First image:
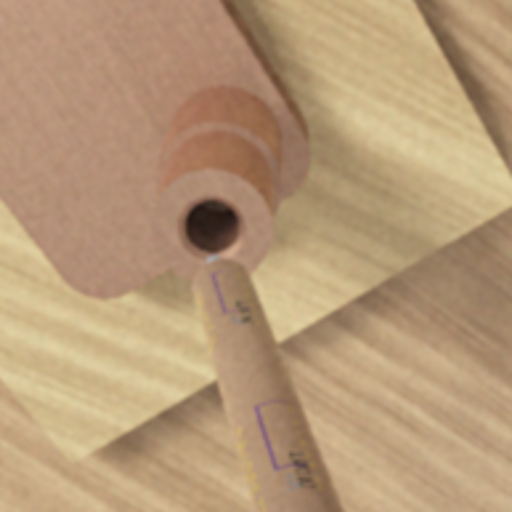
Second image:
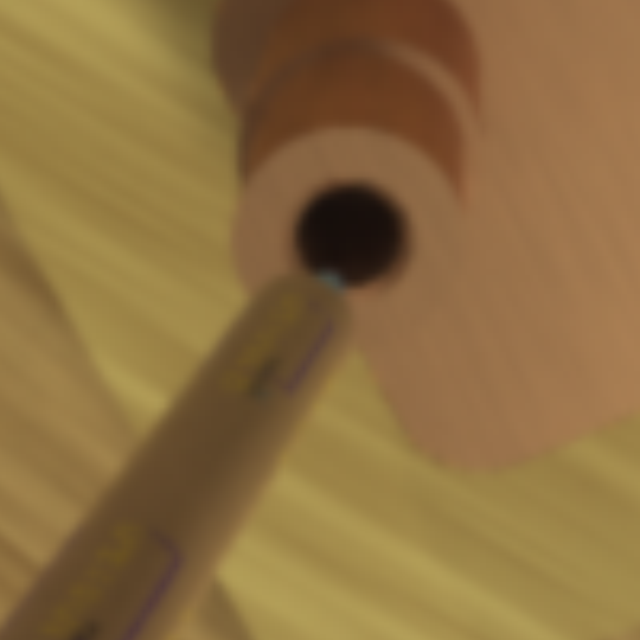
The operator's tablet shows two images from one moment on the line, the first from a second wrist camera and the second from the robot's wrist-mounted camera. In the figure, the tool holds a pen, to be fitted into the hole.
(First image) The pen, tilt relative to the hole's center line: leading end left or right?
left

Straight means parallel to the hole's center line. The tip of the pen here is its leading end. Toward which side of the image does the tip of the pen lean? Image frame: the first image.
Left

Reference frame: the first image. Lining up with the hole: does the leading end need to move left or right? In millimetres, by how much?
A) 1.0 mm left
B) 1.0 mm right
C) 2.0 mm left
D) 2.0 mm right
A

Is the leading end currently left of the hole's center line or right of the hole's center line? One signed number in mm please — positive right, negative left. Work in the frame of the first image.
+1.0
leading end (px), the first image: (212, 257)
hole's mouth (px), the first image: (212, 228)
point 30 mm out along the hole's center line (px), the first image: (204, 280)
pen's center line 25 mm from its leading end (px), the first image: (228, 304)
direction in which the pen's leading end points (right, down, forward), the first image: [-0.27, -0.44, 0.86]
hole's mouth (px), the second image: (347, 241)
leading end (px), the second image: (334, 277)
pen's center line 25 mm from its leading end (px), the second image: (277, 359)
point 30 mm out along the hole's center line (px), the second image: (334, 339)
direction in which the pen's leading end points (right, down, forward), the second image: [0.31, -0.39, 0.87]
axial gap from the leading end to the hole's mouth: 14.6 mm
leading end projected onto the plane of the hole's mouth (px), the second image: (340, 232)
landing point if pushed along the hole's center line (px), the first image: (216, 233)
